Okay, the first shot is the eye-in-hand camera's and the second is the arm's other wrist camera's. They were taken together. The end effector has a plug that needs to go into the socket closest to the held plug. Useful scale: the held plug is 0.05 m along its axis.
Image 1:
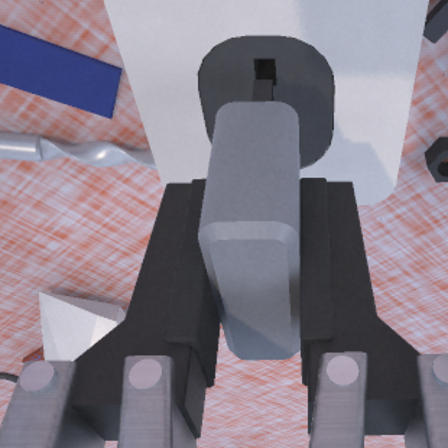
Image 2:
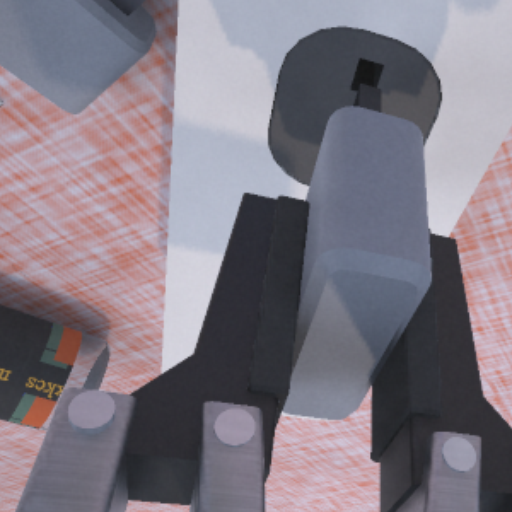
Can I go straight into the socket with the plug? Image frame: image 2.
Yes. It's lined up and straight, so push it straight in.
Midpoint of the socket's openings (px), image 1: (268,112)
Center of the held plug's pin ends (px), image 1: (267,129)
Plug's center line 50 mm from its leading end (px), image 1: (257,309)
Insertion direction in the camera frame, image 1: [-0.02, -0.78, 0.62]
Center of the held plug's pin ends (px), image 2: (351,144)
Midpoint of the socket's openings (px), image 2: (352,122)
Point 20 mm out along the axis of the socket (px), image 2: (348,189)
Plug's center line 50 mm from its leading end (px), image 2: (339,358)
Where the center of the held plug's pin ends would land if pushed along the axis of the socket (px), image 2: (352,122)
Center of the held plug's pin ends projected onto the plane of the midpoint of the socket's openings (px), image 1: (268,111)
